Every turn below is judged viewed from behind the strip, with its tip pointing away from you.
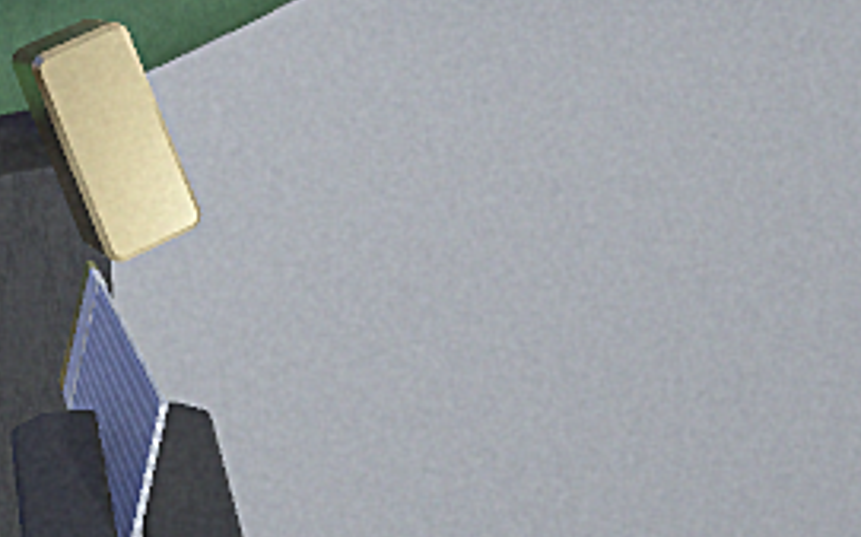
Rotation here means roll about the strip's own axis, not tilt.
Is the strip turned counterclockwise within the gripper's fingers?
No
